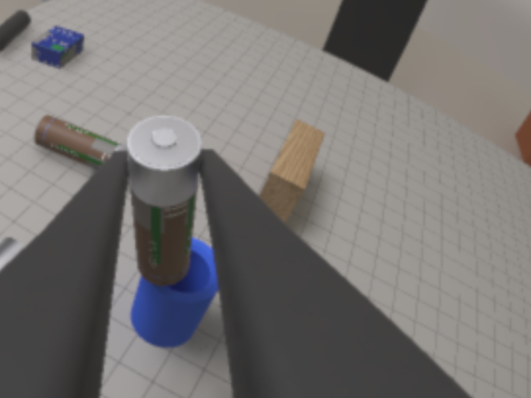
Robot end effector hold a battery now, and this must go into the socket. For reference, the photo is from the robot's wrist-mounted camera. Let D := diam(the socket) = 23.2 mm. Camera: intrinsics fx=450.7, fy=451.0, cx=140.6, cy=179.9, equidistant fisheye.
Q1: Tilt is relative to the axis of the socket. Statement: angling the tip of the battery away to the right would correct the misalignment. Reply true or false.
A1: false
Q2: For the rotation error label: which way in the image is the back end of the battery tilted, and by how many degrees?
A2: Left, 8°
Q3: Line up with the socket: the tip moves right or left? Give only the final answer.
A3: right
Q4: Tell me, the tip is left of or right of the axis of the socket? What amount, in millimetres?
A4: 9.0 mm left
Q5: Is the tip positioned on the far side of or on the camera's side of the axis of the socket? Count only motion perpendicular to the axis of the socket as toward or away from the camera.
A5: camera's side
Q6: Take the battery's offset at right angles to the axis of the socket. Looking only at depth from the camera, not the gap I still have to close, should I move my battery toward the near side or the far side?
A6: Toward the far side.
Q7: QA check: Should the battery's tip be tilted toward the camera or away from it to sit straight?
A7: The tip should be tilted 9° toward the camera.
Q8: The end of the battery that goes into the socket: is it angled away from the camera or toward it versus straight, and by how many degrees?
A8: Away from the camera, 9°
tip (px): [163, 262]
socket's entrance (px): [184, 267]
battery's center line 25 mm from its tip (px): [163, 229]
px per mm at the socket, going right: 2.4
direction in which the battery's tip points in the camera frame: [0.03, 0.63, 0.78]
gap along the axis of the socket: 6.5 mm
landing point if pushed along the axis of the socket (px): [160, 271]
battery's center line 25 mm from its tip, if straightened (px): [176, 223]
